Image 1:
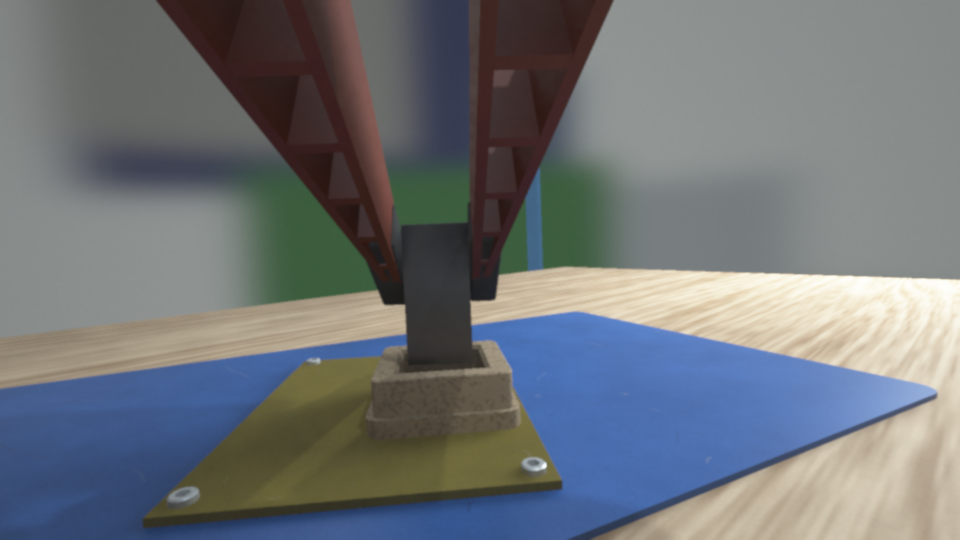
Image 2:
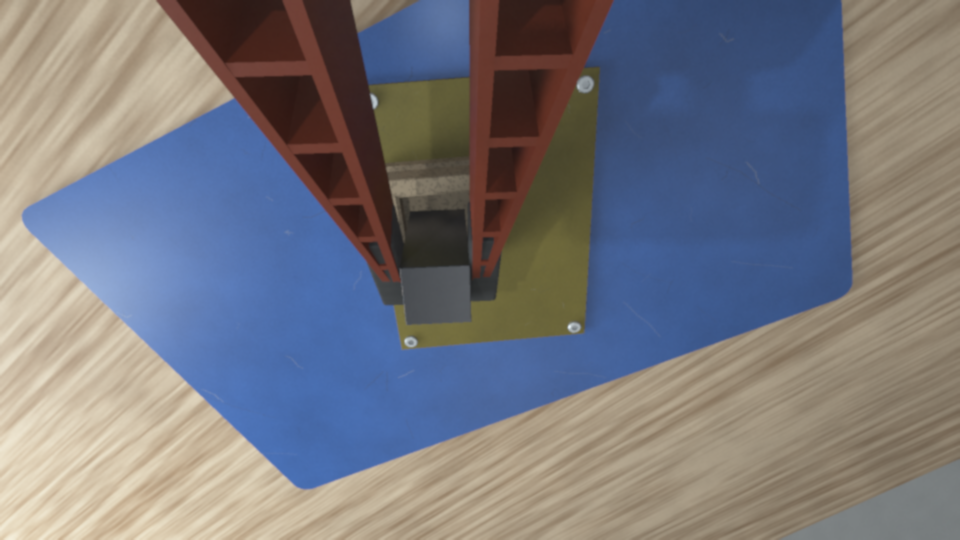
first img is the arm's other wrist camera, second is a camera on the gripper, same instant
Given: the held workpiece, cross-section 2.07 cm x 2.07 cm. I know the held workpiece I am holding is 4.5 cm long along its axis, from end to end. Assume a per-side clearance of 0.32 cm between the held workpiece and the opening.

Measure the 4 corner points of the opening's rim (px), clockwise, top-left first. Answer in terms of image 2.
[398, 198], [471, 192], [476, 256], [408, 262]
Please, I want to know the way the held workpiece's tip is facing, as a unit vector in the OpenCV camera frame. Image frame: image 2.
[-0.06, -0.48, 0.88]
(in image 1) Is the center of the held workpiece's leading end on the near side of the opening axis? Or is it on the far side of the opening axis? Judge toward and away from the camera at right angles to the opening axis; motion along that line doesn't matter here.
Far side
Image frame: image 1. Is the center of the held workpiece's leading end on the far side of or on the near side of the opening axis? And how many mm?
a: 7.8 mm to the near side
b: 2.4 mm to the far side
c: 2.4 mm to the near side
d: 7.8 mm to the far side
b
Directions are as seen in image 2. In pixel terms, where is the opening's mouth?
[438, 228]
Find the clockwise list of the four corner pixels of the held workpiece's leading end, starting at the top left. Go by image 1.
[413, 349], [471, 346], [473, 362], [407, 365]
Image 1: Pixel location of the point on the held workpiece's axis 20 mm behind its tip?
[439, 297]
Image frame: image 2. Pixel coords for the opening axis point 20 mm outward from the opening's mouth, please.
[437, 252]
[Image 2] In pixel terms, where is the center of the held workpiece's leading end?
[439, 234]
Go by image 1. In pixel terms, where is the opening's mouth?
[441, 357]
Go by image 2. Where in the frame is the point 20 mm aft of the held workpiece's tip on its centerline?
[438, 258]
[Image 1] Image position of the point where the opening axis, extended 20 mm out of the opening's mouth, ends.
[438, 298]
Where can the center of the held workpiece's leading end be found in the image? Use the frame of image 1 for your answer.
[441, 355]
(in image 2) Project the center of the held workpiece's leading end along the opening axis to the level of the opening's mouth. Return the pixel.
[439, 234]
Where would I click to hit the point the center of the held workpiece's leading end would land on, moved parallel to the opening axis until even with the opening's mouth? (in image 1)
[441, 355]
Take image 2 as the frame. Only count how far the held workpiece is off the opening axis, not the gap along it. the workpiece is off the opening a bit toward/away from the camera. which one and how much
away, 2.4 mm
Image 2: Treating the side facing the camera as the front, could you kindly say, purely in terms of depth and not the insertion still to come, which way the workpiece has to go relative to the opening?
Toward the front
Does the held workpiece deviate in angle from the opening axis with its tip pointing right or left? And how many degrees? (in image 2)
0°
